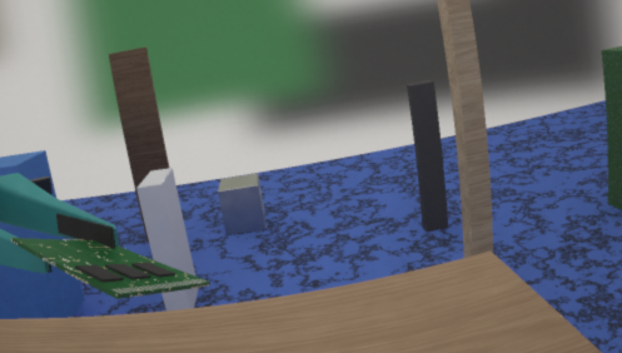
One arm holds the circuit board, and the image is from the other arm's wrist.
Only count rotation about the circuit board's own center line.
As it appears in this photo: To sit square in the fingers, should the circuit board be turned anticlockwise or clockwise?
Anticlockwise

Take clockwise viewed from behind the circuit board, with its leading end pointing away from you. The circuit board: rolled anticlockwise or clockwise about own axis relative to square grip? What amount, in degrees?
Anticlockwise, 17°

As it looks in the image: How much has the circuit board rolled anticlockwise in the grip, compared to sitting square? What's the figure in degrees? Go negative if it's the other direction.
-17

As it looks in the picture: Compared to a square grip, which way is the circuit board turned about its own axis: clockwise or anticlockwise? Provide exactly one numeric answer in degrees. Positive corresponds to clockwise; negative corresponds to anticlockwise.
+17
